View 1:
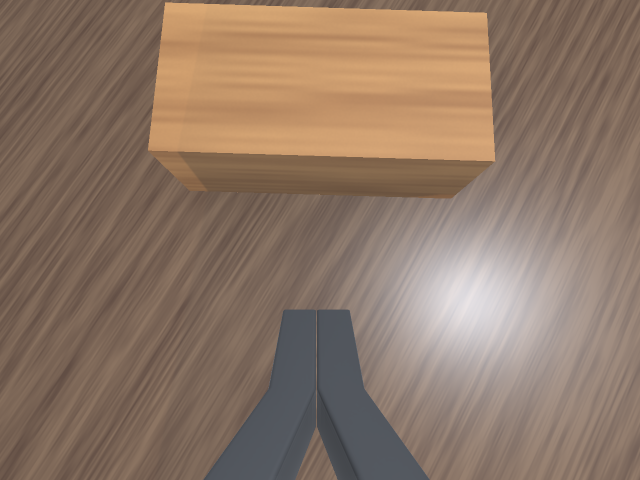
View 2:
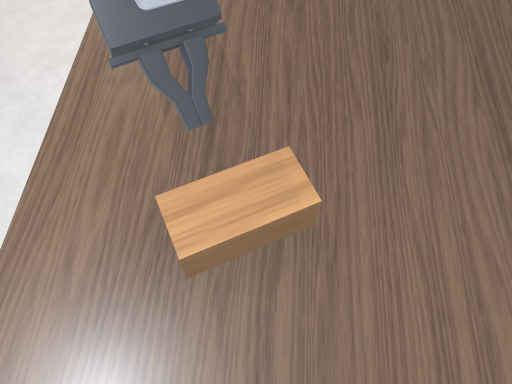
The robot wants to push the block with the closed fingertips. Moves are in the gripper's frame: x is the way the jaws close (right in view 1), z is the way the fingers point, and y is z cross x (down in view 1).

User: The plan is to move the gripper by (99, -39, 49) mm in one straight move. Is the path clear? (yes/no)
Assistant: yes

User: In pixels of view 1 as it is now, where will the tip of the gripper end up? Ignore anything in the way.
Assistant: (618, 138)

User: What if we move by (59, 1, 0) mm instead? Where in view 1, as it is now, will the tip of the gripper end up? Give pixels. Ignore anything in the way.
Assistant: (510, 334)

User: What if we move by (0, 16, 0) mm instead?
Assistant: (316, 362)
